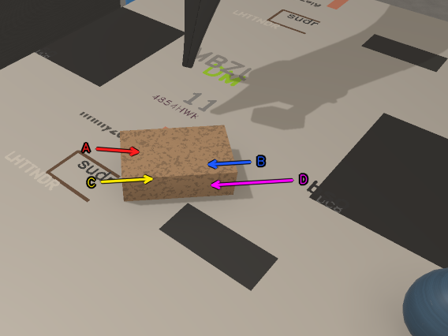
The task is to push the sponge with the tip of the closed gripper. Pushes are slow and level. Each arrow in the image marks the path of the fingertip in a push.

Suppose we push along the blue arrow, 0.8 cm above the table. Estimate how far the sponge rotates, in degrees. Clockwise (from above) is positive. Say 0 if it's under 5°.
0
